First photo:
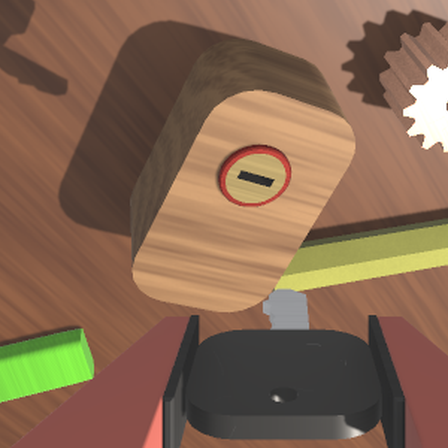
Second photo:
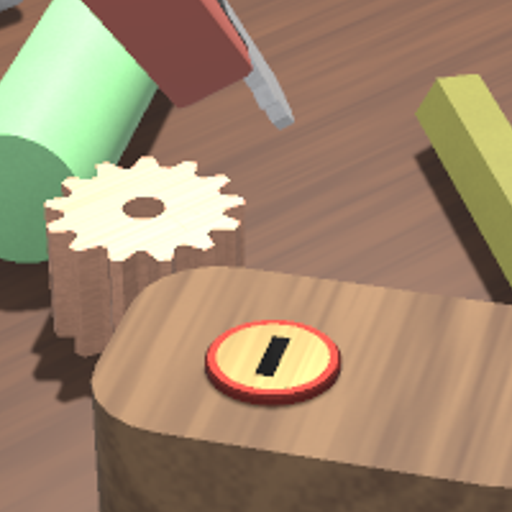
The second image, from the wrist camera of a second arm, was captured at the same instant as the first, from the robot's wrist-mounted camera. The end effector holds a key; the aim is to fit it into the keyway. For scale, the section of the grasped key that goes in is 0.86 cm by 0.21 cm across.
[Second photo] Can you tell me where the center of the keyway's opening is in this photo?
[272, 356]

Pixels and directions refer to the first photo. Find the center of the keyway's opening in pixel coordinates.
[255, 178]

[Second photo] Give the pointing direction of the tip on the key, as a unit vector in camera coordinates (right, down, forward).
[0.45, 0.52, 0.72]

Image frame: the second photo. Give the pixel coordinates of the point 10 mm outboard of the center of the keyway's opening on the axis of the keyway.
[272, 291]

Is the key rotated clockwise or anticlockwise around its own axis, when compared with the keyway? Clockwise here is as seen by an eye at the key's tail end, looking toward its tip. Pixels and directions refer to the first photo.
Anticlockwise

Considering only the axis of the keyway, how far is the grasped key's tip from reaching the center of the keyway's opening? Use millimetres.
34.8 mm

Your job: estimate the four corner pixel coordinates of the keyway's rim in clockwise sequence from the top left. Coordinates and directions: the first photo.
[241, 170], [274, 179], [270, 187], [236, 178]

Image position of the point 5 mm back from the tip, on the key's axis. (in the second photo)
[267, 92]

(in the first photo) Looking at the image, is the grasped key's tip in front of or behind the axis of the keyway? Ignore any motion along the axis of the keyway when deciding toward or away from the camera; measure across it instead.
Behind

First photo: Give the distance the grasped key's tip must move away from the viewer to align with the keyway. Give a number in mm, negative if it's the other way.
-1.3

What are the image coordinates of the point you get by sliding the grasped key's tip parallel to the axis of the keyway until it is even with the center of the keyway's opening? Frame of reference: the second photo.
[285, 358]

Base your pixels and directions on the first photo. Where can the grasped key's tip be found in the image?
[283, 294]

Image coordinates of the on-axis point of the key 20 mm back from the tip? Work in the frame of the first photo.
[283, 337]

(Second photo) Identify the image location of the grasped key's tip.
[285, 119]

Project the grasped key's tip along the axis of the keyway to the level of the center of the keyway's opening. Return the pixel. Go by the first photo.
[253, 184]

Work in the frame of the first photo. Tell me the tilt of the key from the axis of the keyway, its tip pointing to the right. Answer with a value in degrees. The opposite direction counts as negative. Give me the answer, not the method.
5

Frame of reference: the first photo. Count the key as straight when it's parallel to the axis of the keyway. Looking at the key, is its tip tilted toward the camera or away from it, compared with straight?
away

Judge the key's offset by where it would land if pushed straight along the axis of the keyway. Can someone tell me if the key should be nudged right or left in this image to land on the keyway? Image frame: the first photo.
It should be nudged right.

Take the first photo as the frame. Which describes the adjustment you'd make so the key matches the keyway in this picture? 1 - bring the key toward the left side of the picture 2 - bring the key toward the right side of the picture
2
